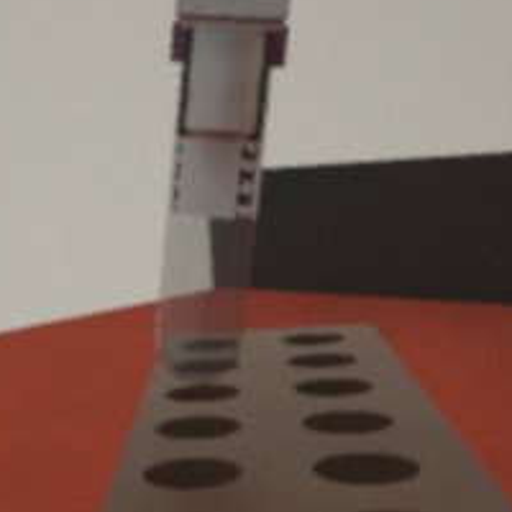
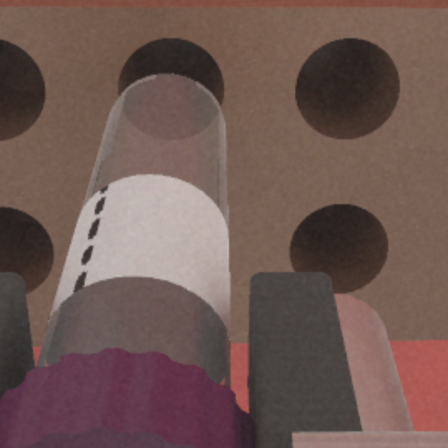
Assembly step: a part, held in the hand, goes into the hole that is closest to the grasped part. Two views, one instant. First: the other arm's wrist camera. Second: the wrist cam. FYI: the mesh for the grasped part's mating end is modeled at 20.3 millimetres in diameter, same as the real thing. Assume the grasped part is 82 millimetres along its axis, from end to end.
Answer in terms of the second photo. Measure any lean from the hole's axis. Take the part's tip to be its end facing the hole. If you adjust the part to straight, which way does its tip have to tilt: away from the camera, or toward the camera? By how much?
Away from the camera, 9 degrees
